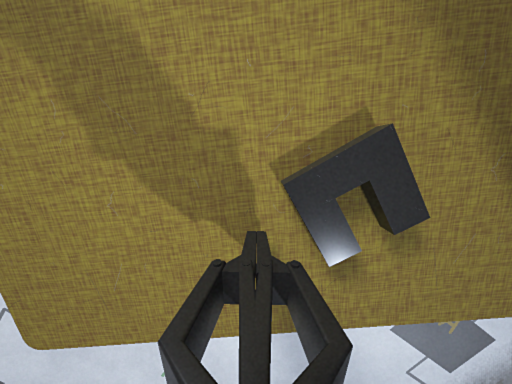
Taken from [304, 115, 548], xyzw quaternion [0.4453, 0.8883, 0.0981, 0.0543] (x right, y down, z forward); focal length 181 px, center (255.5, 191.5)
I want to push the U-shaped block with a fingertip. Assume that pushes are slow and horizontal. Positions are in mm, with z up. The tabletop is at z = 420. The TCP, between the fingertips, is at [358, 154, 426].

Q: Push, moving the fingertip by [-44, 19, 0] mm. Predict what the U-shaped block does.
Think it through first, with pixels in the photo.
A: The push goes from [256, 244] to [315, 213].
In the photo, it goes mostly right.
The center of mass is at [350, 194].
The push's line passes through the center of mass.
Pushing right, through the center of mass, slides it with almost no turn.
Answer: It slides along with almost no turn.

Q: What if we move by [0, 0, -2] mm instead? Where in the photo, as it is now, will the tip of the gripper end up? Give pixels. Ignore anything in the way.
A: [256, 242]
